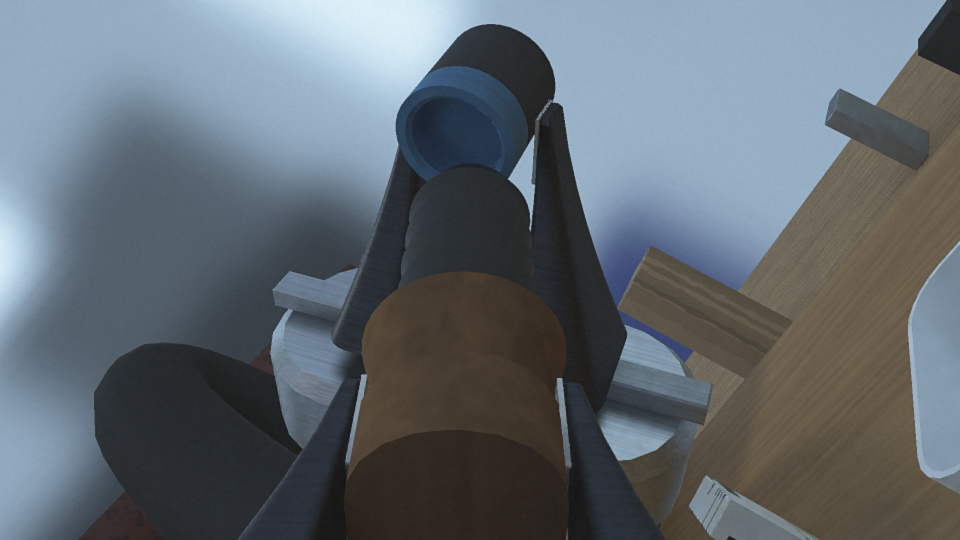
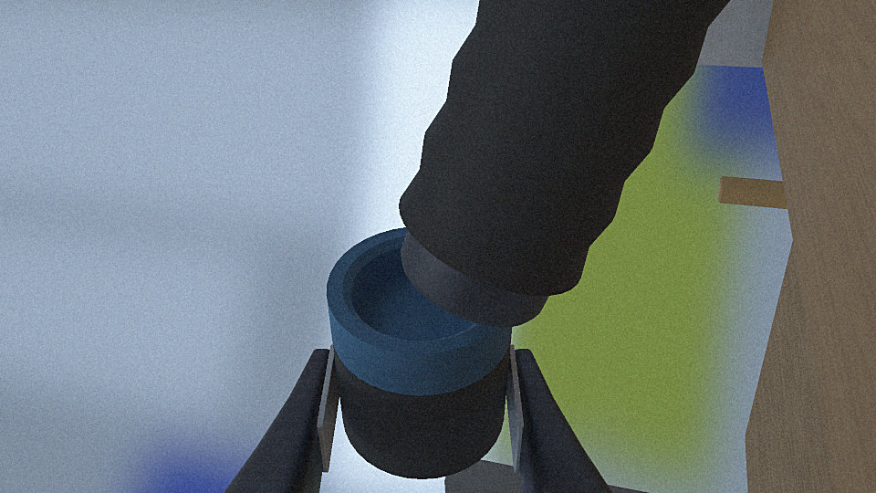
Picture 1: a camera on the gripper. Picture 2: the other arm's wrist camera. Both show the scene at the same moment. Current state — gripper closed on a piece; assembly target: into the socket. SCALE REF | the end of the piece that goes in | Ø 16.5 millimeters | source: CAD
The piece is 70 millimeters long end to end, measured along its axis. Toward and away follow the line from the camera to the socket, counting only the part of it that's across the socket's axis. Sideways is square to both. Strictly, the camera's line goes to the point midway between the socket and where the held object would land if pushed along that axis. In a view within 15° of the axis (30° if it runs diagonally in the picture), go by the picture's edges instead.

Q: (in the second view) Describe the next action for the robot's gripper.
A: Tilt the piece's tail end 20° left and 9° to the near side, pivoting on its tip. Shift the piece 0.6 cm left and 0.7 cm to the far side. Then slide it straight in.
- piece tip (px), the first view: x=470, y=203
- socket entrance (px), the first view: x=454, y=143
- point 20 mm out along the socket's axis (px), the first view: x=407, y=210
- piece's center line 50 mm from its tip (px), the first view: x=462, y=405
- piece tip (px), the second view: x=470, y=279
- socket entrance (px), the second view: x=421, y=283
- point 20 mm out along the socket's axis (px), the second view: x=418, y=141
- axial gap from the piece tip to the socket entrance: 0.7 cm
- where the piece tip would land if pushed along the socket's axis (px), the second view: x=469, y=324
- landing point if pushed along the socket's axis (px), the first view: x=484, y=181
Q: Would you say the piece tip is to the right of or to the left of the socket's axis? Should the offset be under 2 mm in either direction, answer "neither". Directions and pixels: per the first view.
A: right
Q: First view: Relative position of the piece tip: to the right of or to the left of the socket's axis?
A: right
